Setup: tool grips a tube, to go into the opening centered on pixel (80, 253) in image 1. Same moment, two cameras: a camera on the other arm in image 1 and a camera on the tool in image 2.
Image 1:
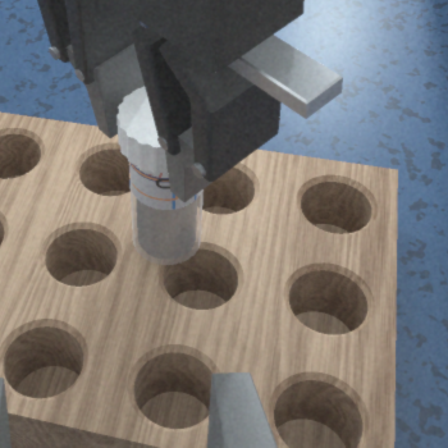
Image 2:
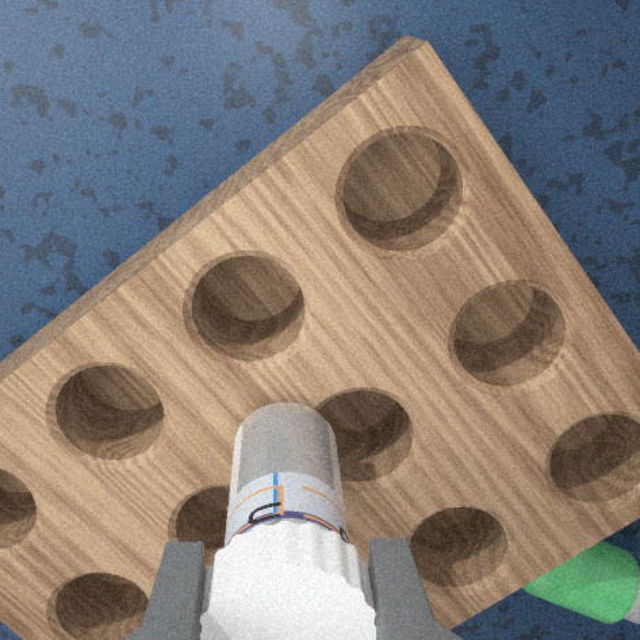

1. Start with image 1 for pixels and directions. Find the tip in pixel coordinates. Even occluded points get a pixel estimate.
[166, 239]
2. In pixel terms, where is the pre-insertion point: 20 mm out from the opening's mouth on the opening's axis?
[76, 219]
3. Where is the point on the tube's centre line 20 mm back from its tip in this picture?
[166, 204]
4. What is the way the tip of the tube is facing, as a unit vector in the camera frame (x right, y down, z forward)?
[0.04, 0.72, 0.69]
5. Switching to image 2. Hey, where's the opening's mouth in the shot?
[225, 533]
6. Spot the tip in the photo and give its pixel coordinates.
[285, 444]
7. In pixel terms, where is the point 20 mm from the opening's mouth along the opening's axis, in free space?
[220, 583]
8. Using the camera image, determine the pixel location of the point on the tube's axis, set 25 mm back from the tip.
[286, 503]
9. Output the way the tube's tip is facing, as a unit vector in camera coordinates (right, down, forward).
[-0.02, -0.38, 0.93]
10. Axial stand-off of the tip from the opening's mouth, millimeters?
1.8 mm
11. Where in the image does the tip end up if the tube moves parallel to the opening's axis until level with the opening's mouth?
[285, 441]
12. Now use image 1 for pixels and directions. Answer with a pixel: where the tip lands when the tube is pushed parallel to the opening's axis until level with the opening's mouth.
[166, 242]
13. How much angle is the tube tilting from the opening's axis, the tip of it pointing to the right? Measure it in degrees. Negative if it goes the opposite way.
0
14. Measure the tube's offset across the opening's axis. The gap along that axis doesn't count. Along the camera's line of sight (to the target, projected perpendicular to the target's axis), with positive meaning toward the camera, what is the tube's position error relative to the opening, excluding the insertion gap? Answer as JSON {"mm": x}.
{"mm": -3.1}
